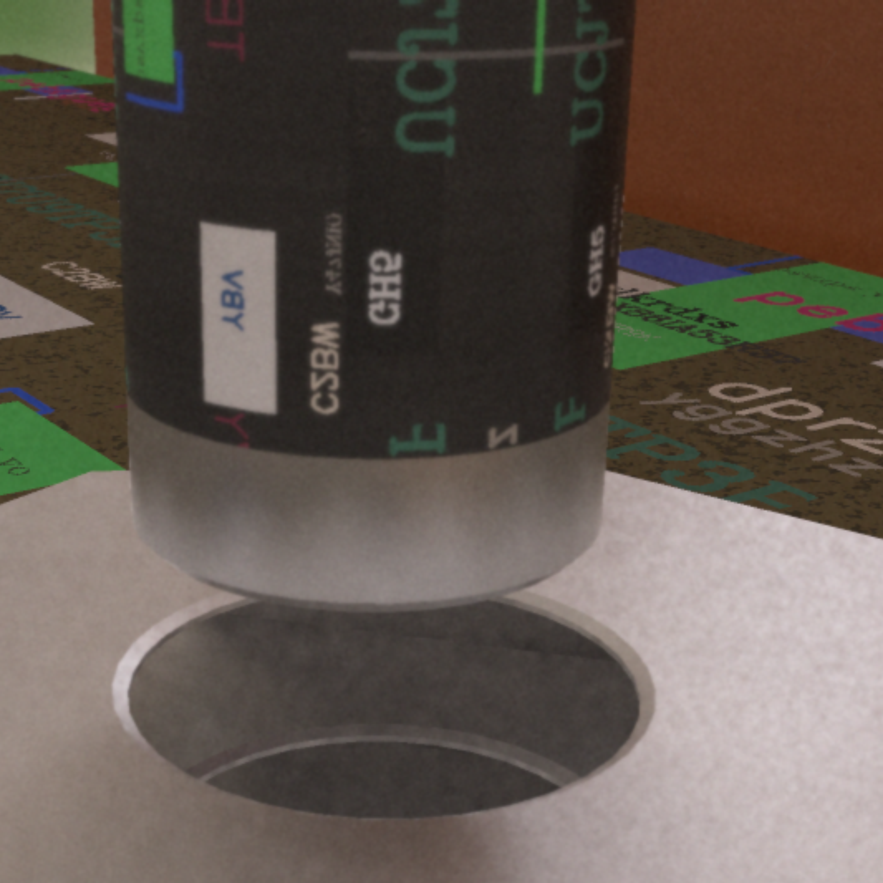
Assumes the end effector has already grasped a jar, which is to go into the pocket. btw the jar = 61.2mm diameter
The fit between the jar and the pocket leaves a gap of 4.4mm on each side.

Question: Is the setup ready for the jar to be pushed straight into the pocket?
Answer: Yes. It's lined up and straight, so slide it straight in.

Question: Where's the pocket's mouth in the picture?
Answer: (384, 676)

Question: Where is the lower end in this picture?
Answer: (367, 521)

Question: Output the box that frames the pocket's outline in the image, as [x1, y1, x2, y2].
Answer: [127, 575, 640, 809]

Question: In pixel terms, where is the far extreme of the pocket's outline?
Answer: (384, 575)

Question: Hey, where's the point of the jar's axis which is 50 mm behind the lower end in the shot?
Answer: (372, 137)

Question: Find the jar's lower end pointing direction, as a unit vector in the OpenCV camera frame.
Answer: [-0.02, 0.93, 0.36]

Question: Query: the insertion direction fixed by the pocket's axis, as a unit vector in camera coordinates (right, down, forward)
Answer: [-0.01, 0.93, 0.36]

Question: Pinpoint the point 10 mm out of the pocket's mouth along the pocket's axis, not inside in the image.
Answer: (385, 610)

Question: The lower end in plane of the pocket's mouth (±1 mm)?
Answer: no

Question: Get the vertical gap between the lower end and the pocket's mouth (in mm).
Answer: 23.9 mm

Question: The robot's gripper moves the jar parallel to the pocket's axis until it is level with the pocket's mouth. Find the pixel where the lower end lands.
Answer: (365, 684)
